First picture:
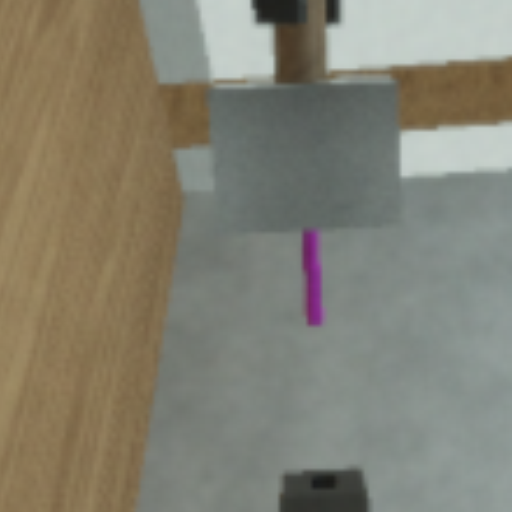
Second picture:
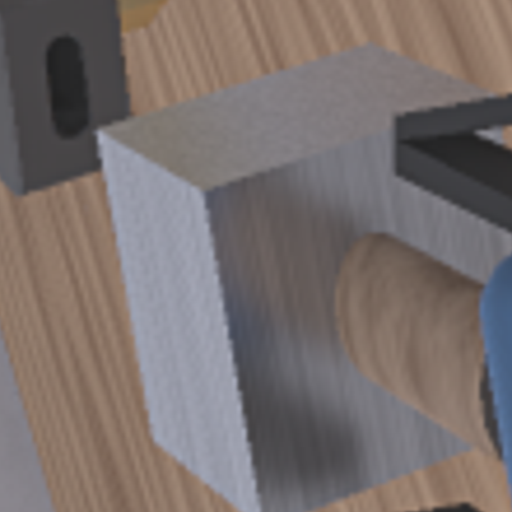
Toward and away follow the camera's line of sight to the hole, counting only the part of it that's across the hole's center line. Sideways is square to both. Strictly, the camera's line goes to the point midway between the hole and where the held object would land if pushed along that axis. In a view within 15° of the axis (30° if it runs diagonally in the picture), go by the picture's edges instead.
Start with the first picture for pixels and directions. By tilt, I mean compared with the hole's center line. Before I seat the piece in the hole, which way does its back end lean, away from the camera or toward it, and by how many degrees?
Toward the camera, by 9 degrees.
